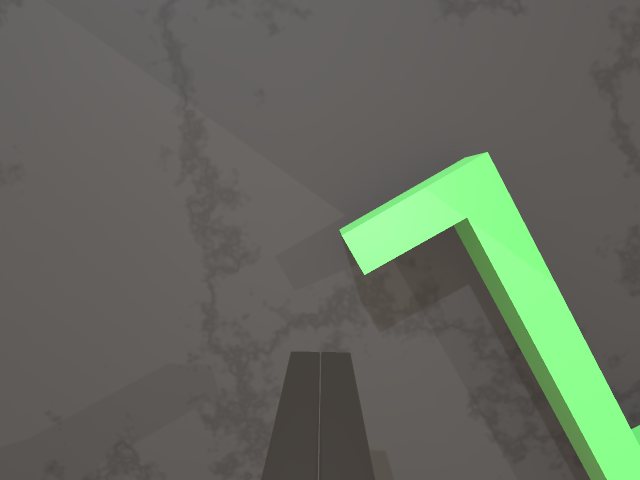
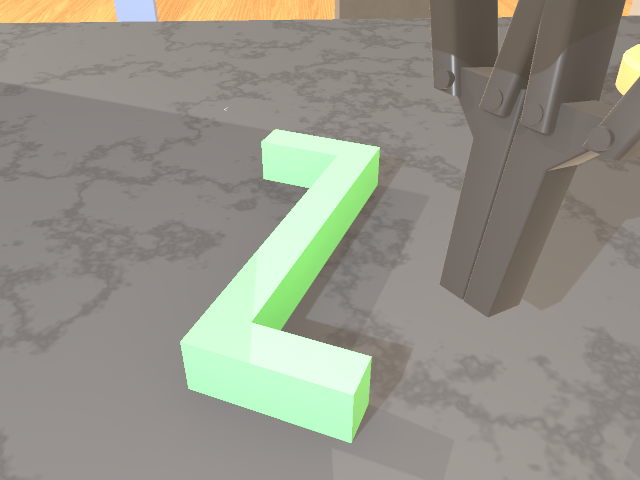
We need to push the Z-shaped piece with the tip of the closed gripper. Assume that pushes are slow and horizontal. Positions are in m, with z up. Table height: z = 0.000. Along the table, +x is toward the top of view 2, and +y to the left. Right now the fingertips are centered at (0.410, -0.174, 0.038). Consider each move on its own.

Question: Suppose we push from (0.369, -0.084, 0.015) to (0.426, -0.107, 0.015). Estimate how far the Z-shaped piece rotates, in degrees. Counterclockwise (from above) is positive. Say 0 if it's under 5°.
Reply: 0

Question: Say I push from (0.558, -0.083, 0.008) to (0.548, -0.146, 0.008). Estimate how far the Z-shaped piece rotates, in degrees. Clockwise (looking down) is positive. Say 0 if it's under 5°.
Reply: 22

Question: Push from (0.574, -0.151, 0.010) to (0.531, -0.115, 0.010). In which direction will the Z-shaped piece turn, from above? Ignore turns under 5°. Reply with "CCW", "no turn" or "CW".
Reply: CCW

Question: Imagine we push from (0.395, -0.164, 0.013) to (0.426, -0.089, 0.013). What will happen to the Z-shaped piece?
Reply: It slides, and turns clockwise by about 35° (seen from above).

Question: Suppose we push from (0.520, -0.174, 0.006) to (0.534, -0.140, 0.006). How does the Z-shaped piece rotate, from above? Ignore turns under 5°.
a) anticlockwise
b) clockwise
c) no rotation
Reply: a

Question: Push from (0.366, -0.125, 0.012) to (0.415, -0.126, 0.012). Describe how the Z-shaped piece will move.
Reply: It slides along with almost no turn.

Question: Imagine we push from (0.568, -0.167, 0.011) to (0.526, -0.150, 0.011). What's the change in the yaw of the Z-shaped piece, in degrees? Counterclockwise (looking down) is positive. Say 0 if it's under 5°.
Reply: 0

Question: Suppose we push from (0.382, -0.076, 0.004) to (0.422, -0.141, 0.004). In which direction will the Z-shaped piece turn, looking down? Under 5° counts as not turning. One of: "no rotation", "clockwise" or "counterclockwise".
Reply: counterclockwise

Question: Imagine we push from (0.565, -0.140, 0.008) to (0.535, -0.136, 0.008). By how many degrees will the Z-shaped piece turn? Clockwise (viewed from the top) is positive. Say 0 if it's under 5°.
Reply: 0

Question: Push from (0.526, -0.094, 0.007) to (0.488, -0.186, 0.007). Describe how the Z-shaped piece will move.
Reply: It slides, and turns clockwise by about 40° (seen from above).
